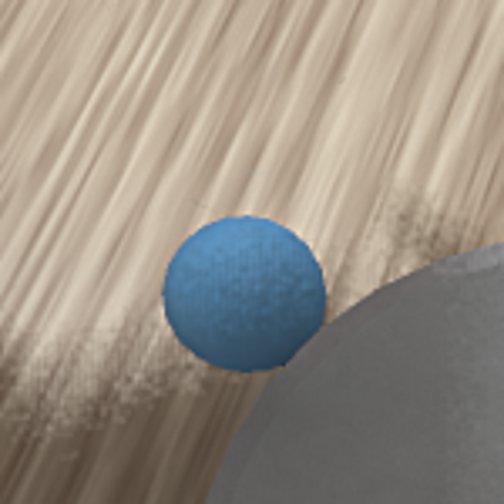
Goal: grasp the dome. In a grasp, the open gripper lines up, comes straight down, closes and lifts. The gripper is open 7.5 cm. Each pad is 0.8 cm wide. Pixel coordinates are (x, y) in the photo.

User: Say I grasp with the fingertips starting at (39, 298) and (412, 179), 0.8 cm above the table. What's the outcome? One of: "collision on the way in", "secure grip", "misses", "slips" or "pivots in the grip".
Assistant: slips
